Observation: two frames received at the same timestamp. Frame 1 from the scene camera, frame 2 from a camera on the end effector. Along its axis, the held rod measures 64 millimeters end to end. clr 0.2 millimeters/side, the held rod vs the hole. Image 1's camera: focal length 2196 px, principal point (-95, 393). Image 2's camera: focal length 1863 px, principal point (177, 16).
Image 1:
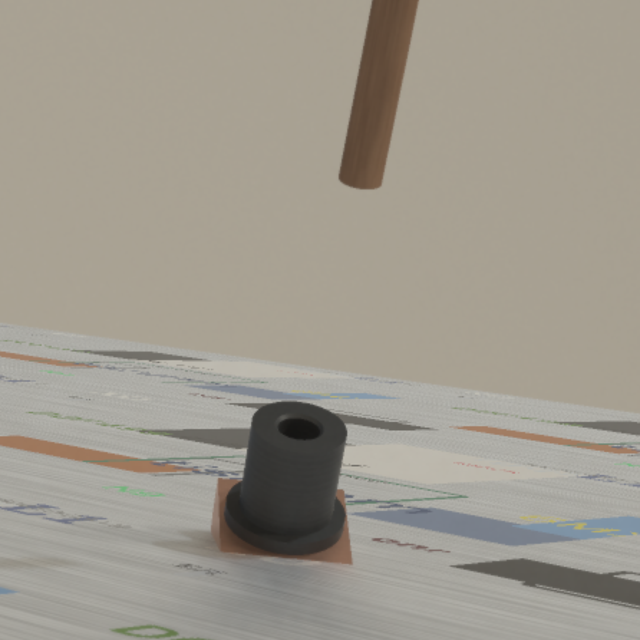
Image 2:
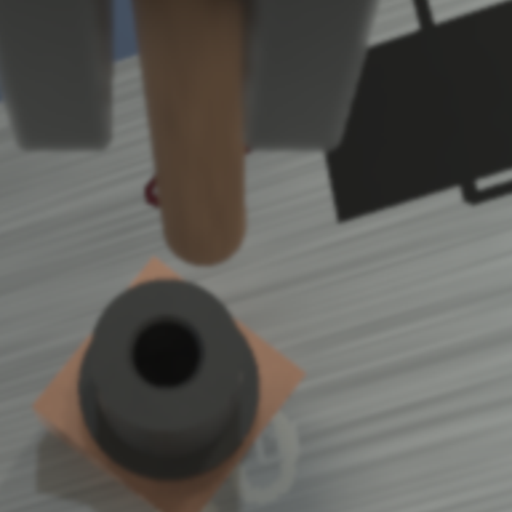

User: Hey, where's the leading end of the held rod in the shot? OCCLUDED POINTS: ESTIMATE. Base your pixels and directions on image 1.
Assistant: (360, 180)

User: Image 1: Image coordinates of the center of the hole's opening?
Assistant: (299, 426)

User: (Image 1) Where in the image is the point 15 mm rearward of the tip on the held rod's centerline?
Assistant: (380, 78)

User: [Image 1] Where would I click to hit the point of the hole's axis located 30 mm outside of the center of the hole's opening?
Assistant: (329, 249)

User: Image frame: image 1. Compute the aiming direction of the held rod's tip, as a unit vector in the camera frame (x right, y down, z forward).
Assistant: [-0.08, 0.87, 0.49]

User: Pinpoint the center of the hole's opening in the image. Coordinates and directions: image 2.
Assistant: (165, 353)

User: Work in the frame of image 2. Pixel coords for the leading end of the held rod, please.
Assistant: (204, 226)

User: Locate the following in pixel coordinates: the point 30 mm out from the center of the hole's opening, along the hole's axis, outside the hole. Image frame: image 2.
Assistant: (157, 270)

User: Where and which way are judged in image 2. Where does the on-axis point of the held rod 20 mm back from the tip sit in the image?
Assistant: (196, 120)

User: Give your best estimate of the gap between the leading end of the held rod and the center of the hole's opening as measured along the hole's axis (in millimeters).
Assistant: 42.5

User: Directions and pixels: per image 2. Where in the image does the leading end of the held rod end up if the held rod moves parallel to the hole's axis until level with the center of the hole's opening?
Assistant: (204, 354)

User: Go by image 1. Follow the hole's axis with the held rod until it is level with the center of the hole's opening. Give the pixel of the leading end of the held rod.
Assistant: (314, 438)

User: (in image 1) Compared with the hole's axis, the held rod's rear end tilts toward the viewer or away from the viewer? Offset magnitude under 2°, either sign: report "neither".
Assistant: away

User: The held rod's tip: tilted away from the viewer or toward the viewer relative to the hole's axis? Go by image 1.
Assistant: toward

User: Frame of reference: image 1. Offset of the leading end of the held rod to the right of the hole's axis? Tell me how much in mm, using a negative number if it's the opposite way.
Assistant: 2.5

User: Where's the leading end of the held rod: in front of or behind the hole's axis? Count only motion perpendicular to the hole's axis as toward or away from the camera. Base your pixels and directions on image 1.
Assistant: in front

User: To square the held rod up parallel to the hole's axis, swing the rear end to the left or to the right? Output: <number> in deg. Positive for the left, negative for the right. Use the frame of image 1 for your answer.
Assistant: 1
